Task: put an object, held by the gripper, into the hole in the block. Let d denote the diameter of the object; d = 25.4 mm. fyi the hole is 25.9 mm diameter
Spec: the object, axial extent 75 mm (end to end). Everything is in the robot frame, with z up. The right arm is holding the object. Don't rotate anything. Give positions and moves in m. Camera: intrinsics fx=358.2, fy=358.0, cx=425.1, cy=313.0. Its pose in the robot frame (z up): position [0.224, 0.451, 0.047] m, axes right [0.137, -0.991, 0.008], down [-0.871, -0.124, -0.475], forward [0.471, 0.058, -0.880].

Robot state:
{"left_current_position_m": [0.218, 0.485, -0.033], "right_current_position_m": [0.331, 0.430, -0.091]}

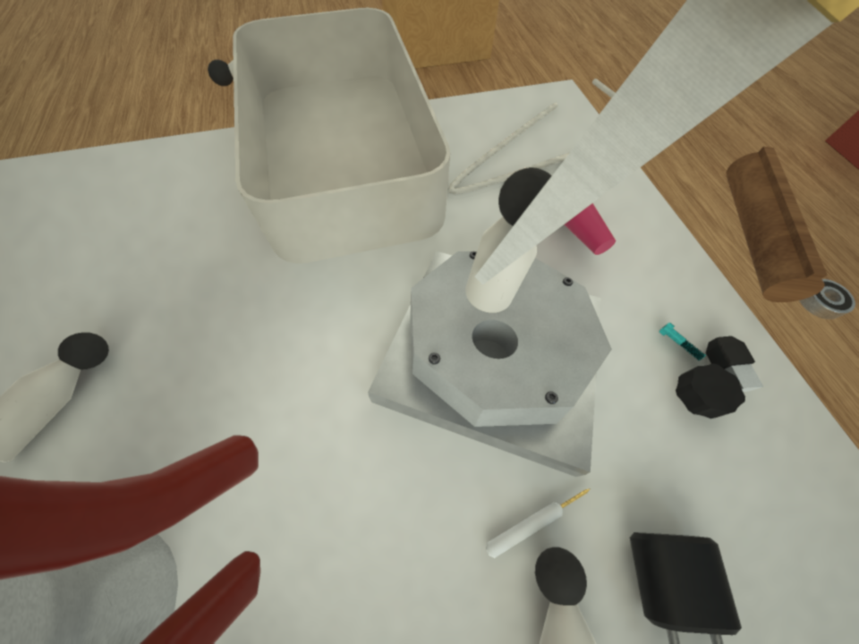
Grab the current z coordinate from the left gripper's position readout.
-0.033

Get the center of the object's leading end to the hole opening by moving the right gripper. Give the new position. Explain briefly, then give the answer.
Now at [0.331, 0.430, -0.091]
Move by [-0.018, -0.007, -0.018]
x: 0.331 - 0.018 = 0.313
y: 0.430 - 0.007 = 0.423
z: -0.091 - 0.018 = -0.109
So: [0.313, 0.423, -0.109]

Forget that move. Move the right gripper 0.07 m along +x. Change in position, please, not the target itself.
[0.070, 0.000, 0.000]
